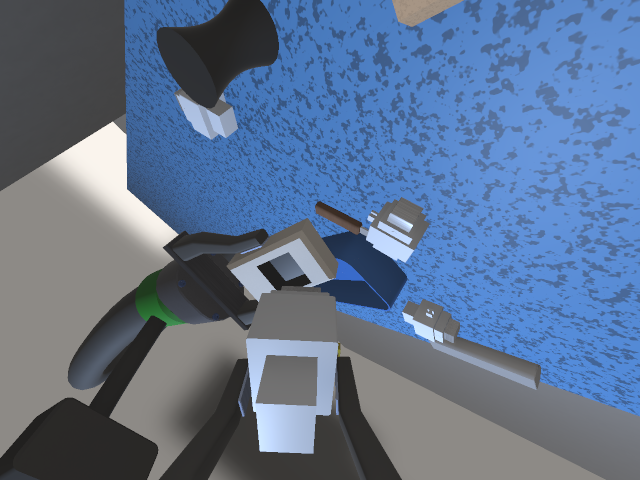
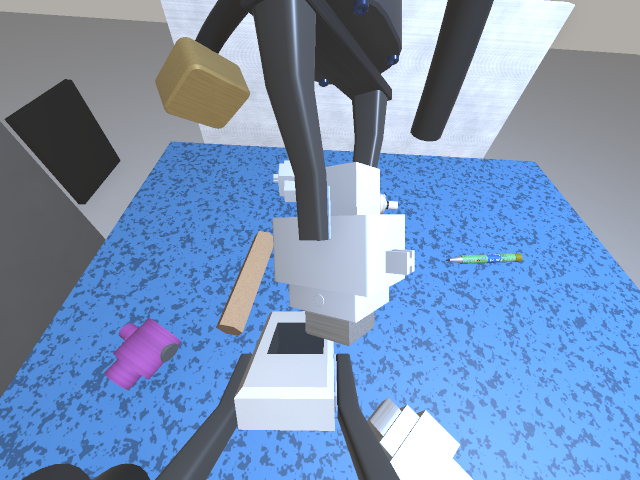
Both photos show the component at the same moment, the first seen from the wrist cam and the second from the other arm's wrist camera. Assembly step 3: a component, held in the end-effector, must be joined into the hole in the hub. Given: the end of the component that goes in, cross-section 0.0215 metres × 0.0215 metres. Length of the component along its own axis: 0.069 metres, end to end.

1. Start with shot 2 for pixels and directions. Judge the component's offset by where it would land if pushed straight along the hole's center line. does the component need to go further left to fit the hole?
yes
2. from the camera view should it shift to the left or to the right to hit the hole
to the left
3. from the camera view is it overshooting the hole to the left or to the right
to the right
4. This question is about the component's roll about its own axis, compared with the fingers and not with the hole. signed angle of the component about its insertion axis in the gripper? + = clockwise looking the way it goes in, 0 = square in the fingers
+5.5°
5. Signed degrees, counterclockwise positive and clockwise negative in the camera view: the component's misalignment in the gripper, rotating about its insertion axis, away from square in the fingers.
-5.5°
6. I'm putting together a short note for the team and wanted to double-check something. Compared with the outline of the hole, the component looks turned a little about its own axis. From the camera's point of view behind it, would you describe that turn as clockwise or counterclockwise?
Clockwise
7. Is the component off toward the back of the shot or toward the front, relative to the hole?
Toward the front
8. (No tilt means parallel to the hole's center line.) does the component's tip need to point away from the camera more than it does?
yes
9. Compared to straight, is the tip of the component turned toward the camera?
Yes
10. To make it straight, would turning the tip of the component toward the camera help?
No
